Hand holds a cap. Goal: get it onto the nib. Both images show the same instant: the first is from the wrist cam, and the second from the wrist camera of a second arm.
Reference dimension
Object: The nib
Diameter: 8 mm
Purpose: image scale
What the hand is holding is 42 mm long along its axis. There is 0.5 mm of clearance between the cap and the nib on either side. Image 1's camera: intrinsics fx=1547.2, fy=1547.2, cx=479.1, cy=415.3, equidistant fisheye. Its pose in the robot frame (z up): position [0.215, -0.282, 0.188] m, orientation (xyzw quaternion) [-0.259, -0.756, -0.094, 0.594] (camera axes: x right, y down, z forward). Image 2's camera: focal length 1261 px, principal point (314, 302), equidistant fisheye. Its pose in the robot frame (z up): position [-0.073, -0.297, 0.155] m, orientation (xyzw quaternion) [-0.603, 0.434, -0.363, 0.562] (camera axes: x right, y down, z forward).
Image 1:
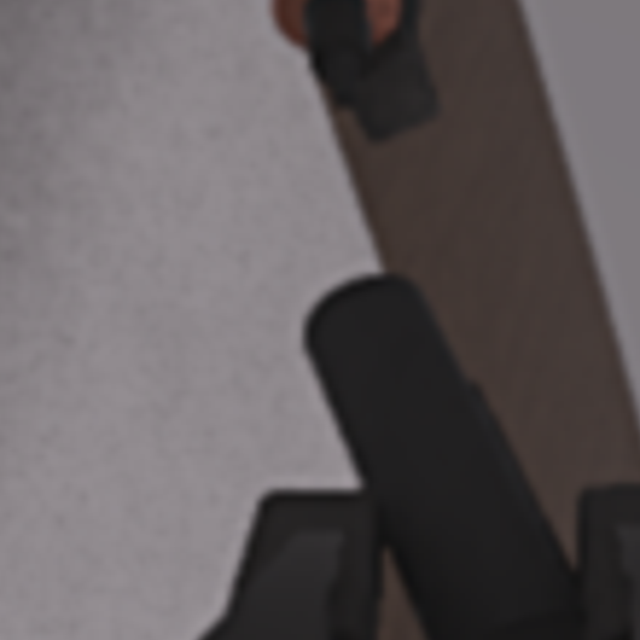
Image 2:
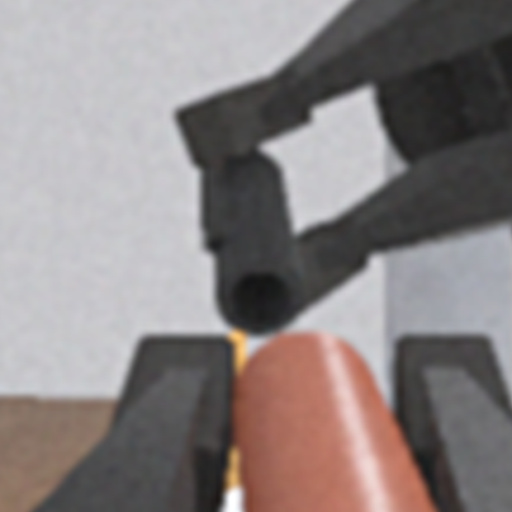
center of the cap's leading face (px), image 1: (364, 322)
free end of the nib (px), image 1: (344, 100)
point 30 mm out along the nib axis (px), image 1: (363, 305)
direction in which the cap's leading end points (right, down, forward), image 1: [-0.35, -0.69, 0.63]
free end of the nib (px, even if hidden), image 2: (293, 353)
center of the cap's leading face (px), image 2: (260, 299)
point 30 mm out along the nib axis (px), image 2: (277, 291)
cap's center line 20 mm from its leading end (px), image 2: (253, 237)
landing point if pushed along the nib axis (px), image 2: (272, 361)
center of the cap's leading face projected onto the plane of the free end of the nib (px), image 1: (344, 119)
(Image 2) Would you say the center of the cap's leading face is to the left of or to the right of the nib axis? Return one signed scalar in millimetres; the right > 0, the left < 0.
-2.6
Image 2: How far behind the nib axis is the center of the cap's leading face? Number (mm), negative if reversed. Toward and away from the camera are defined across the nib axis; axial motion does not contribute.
0.5
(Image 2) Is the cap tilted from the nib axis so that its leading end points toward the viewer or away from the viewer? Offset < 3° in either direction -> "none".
away
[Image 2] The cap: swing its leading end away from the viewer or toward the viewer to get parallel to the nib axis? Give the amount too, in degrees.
toward, 14.1°
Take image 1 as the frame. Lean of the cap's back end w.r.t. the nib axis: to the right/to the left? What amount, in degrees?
right, 13.5°
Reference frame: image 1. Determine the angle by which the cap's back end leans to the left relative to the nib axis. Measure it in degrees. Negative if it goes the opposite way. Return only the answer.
-13.5
